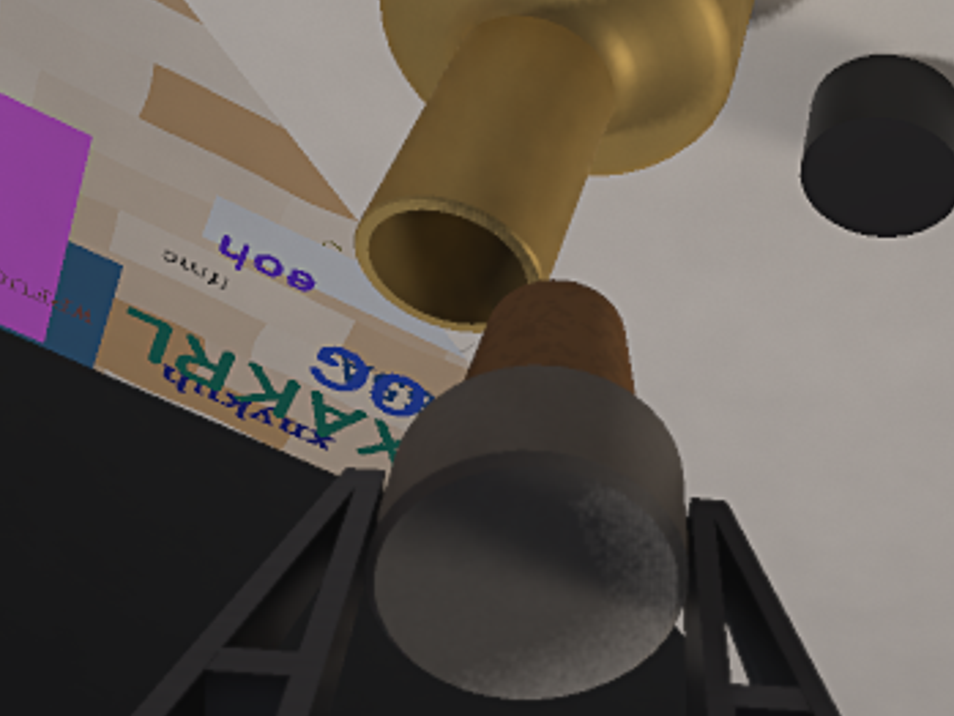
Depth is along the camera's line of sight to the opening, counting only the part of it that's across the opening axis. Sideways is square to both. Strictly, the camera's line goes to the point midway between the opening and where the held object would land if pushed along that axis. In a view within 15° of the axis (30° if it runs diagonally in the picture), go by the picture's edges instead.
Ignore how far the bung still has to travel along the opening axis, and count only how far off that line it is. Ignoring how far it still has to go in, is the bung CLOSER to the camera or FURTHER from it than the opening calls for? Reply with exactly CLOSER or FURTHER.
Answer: CLOSER
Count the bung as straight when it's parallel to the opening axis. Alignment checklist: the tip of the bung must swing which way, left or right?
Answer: right
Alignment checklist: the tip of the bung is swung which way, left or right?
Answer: left
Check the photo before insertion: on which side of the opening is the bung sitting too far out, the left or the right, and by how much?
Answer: The right, 16 mm
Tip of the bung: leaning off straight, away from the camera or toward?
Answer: Away
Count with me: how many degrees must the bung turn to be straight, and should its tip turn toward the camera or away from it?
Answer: 20 degrees, toward the camera.
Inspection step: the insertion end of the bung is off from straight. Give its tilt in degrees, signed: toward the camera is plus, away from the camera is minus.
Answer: -20°
